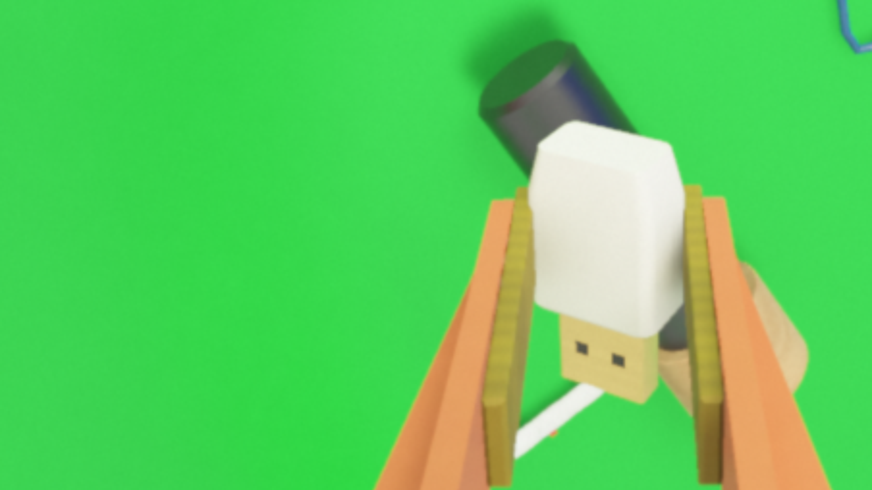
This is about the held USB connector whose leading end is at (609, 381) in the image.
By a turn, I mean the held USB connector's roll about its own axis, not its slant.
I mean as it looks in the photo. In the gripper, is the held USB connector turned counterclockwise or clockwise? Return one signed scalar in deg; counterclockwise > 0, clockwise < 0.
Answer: -28.9

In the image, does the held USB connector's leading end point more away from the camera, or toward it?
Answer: Away

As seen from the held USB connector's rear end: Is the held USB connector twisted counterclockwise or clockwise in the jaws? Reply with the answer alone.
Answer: Clockwise

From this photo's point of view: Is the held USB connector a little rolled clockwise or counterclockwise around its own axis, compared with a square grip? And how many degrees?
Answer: Clockwise, 28.9°

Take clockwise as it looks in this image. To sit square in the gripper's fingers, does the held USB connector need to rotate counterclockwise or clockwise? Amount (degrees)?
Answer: Counterclockwise, 28.9°
